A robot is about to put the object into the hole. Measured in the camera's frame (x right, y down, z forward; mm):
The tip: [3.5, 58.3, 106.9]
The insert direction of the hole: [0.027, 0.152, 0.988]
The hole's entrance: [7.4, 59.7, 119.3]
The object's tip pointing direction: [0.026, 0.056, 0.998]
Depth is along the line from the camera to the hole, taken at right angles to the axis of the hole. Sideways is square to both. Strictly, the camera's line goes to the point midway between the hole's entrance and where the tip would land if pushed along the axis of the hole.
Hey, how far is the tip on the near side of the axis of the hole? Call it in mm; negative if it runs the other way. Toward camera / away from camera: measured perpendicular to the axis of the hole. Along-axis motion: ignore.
0

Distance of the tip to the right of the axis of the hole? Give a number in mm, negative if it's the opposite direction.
-4

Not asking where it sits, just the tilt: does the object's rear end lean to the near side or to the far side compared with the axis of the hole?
far side
